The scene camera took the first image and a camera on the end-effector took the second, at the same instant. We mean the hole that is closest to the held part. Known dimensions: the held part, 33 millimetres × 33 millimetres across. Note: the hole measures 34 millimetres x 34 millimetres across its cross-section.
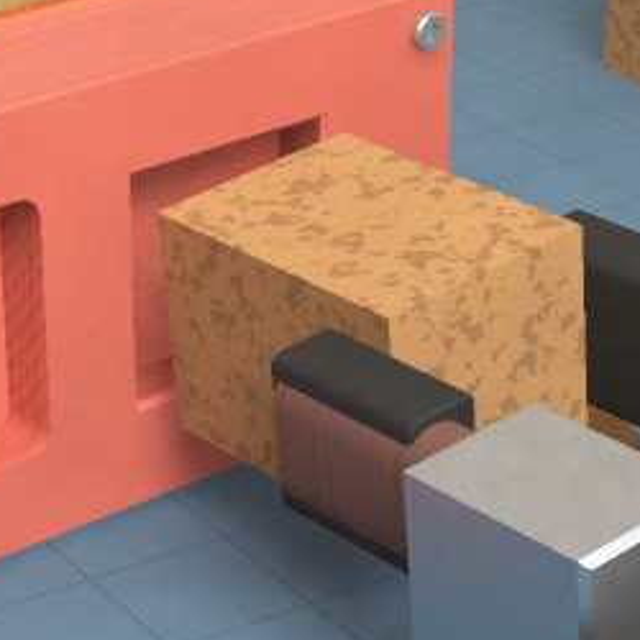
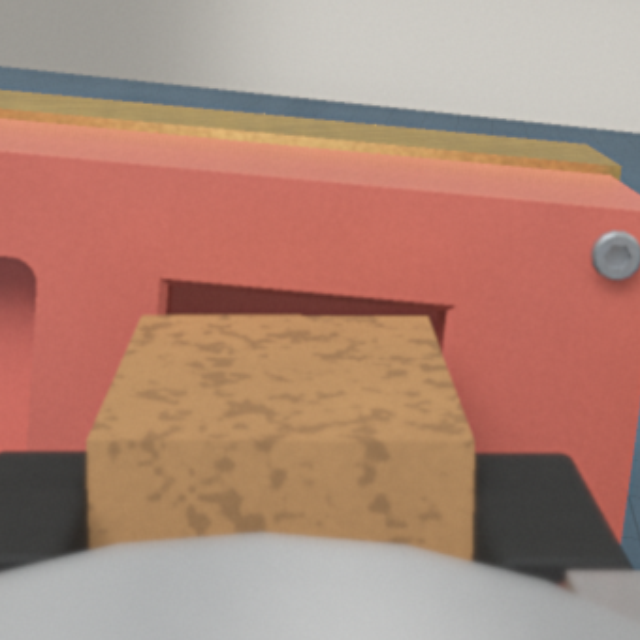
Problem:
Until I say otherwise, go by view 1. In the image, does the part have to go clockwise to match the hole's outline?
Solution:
Yes.
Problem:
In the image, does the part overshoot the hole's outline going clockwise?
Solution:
No.
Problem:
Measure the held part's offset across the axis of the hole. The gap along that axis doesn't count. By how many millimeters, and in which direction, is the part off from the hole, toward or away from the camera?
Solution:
1.0 mm toward the camera
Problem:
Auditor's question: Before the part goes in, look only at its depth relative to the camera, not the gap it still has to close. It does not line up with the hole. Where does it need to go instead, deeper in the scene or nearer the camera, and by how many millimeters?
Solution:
Deeper in the scene, 1.0 mm
